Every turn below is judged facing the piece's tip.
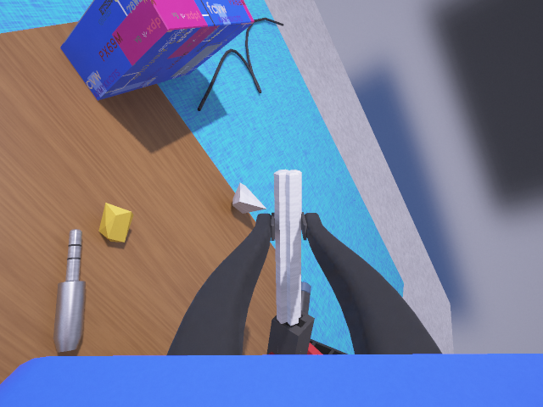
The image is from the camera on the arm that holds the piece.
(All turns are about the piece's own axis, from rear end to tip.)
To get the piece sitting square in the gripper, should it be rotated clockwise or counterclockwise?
Counterclockwise
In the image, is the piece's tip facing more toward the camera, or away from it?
Away
